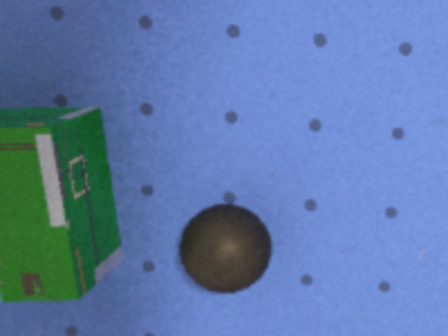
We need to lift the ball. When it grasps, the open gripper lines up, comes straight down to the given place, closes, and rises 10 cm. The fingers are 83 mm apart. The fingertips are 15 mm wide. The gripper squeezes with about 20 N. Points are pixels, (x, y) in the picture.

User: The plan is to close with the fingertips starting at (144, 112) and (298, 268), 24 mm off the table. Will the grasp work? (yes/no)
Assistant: no
